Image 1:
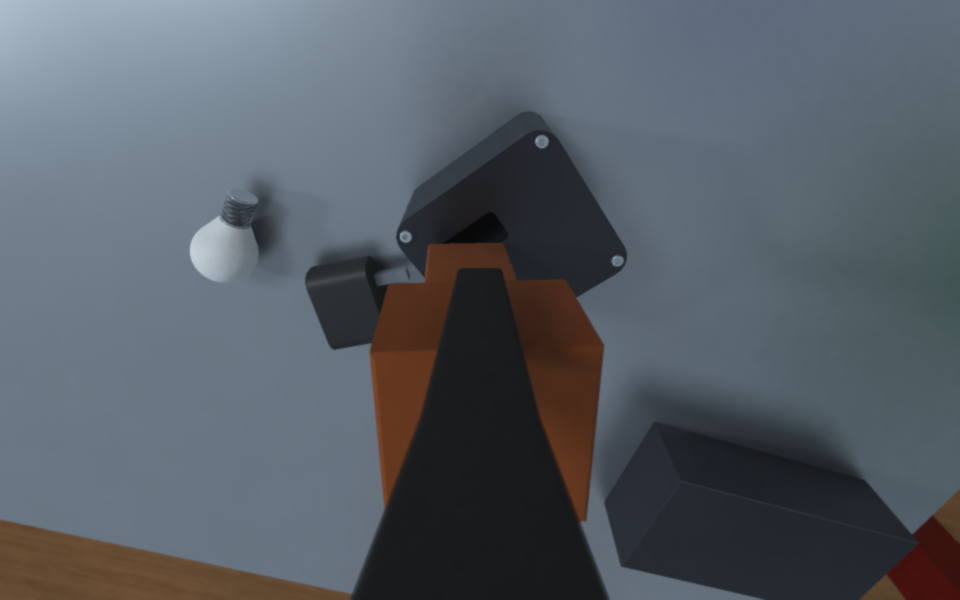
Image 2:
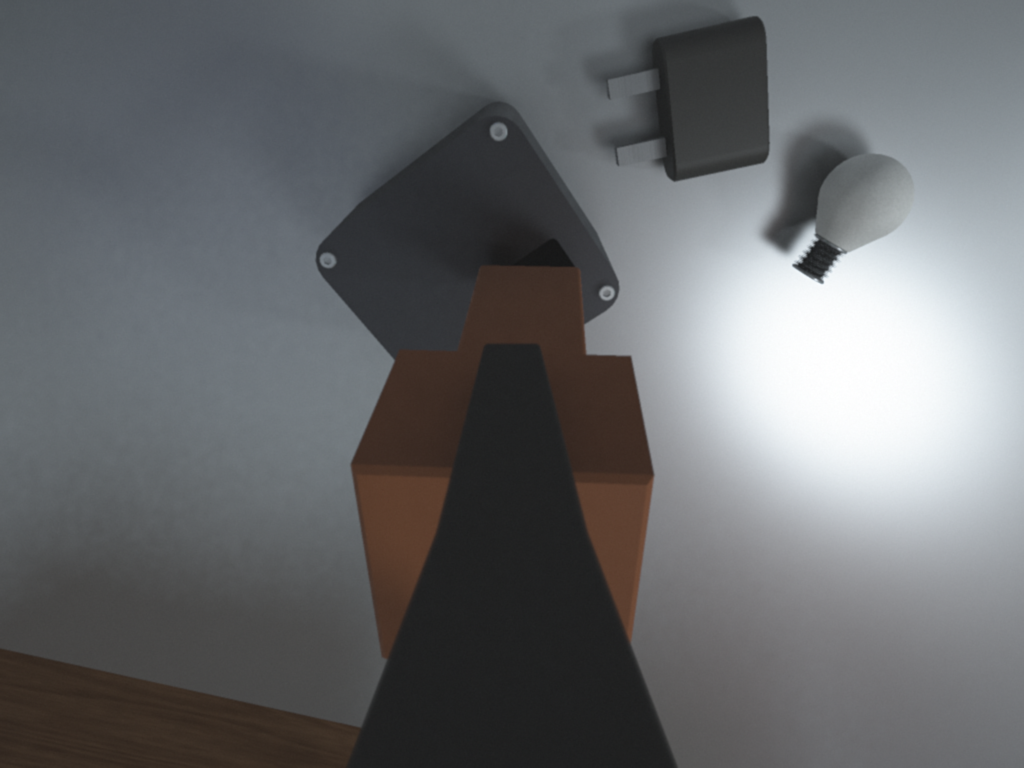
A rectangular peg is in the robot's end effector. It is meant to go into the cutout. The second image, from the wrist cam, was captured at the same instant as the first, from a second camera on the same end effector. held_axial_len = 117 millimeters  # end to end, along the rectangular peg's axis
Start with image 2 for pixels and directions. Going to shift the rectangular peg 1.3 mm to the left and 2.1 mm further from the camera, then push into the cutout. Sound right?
Not yet. Swing the rectangular peg's rear end 4° to the right and 4° nearer to the camera, pivoting on its tip. Turn it 35° anticlockwise, as seen from its rear end. Then make that move, and guide it straight in.
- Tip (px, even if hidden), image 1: x=466, y=257
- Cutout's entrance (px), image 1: x=469, y=244
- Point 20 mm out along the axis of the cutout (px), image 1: x=468, y=263
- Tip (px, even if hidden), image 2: x=529, y=284
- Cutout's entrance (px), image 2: x=525, y=281
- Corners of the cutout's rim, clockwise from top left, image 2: x=473, y=291, x=554, y=236, x=577, y=270, x=497, y=323
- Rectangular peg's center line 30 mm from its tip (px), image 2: x=525, y=328
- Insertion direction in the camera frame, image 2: [0.00, -0.46, 0.89]
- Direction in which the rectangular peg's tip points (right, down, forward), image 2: [0.06, -0.52, 0.85]
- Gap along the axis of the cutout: 9.1 mm
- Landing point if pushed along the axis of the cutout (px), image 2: x=528, y=274
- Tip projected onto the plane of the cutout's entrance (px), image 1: x=467, y=248
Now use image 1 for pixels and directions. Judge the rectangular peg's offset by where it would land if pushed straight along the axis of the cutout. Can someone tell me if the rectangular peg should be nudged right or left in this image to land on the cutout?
It should be nudged right.
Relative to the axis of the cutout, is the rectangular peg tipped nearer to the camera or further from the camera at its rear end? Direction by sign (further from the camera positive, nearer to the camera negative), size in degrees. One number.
-4
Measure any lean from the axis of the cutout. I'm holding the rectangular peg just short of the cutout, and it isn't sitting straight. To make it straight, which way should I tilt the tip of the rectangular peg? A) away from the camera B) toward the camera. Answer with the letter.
B
